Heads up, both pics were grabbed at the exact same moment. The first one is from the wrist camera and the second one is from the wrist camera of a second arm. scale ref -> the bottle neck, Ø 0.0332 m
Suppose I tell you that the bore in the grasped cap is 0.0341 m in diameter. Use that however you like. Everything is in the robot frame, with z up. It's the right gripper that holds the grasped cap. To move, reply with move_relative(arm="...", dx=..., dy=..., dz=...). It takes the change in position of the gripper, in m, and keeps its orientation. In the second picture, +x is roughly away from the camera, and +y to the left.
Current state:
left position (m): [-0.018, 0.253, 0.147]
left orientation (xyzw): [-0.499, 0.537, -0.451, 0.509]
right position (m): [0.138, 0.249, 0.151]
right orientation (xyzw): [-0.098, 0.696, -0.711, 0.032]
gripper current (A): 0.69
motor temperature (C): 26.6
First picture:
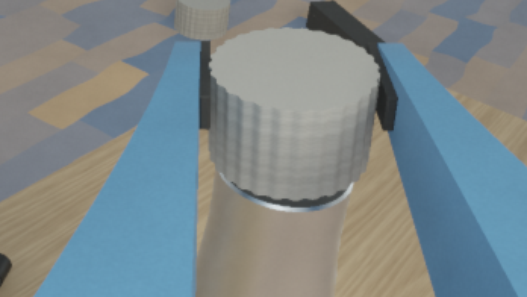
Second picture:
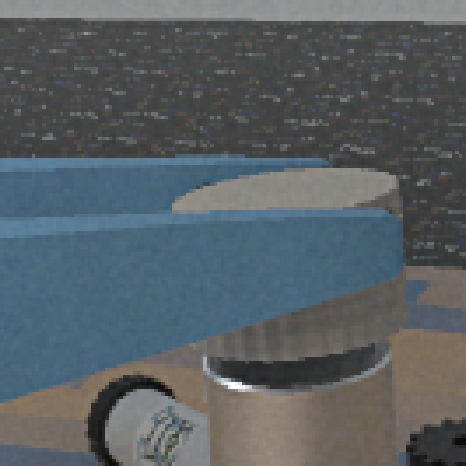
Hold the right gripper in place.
move_relative(arm="right", dx=0.000, dy=0.000, dz=0.000)
